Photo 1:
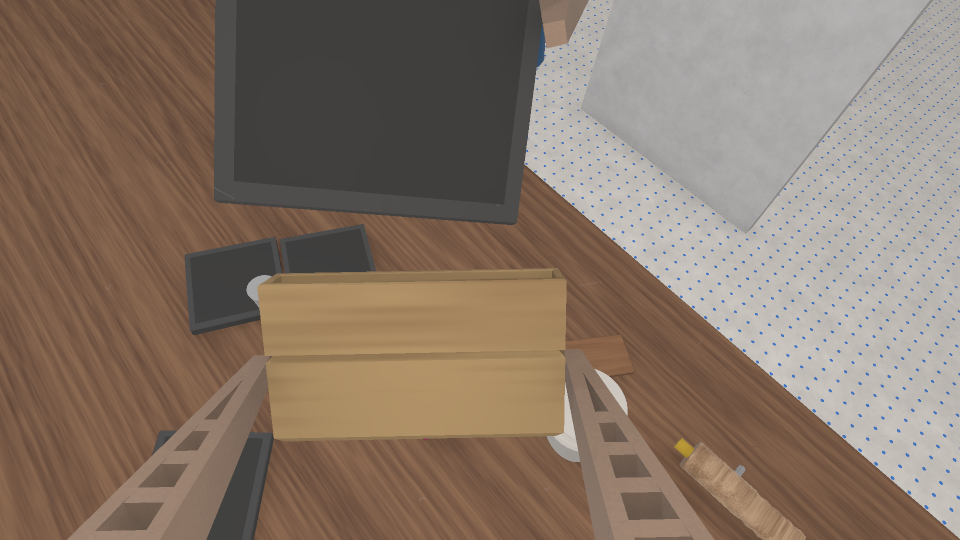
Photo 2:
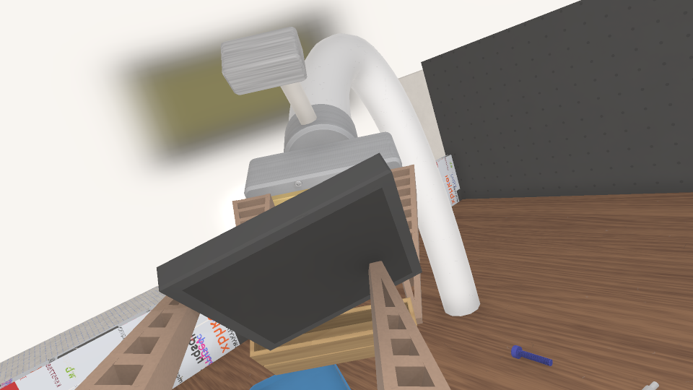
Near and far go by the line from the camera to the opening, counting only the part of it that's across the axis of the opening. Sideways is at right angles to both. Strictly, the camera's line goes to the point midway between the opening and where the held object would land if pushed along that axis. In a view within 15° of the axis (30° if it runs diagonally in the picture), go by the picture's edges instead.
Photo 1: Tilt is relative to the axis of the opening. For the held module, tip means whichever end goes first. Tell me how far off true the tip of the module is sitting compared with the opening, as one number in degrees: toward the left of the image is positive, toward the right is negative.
7°
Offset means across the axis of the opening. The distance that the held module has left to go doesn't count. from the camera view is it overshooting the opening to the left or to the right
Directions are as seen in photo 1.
to the left
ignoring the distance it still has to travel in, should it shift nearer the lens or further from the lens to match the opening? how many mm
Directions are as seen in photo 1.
further from the lens, 2 mm
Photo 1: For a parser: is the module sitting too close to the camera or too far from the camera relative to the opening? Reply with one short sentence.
It is too close to the camera.
